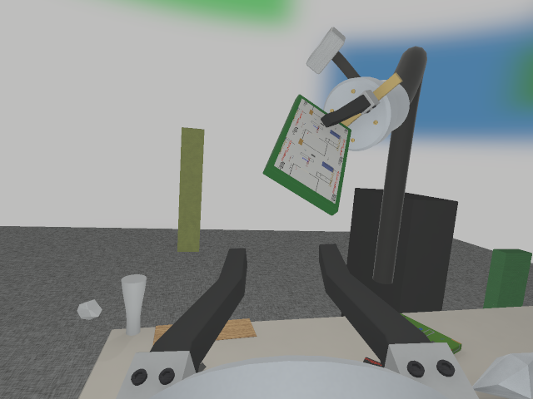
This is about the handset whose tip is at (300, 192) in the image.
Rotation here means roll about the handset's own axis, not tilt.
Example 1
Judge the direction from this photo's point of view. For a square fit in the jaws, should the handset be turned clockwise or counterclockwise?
Clockwise
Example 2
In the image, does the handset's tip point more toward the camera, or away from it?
Toward
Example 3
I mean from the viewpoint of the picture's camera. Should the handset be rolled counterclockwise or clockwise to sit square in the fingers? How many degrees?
6° clockwise
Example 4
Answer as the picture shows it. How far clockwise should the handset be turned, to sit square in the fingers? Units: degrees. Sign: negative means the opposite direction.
6
